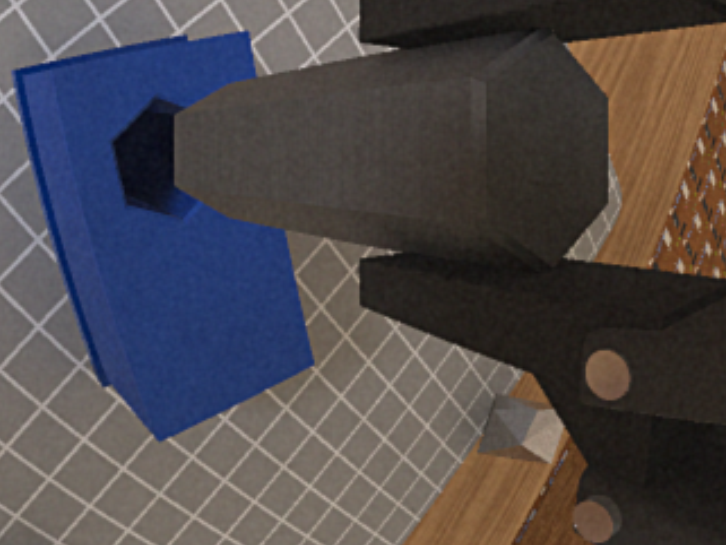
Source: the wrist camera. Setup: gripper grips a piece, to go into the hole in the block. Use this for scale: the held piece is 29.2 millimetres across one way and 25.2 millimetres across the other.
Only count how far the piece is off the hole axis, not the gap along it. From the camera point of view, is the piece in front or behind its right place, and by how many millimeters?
Behind, 5.3 mm
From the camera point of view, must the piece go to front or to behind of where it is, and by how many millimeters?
To front, 5.3 mm
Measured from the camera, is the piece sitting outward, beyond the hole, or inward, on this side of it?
Outward
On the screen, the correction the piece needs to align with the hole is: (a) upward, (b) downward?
(b) downward
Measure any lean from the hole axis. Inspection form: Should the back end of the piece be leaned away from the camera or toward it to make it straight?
The back end should be leaned 3° away from the camera.
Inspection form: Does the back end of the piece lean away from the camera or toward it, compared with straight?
The back end leans 3° toward the camera.
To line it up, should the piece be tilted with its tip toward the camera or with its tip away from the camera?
Tilt it 3° with its tip toward the camera.
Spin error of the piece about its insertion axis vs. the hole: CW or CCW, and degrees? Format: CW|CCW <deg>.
CW 14
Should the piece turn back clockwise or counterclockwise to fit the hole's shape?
counterclockwise
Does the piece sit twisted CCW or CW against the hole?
It sits twisted 14° CW.
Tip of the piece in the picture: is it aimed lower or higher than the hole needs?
lower
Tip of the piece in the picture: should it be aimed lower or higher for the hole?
higher
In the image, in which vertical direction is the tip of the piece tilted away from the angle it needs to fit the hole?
Down
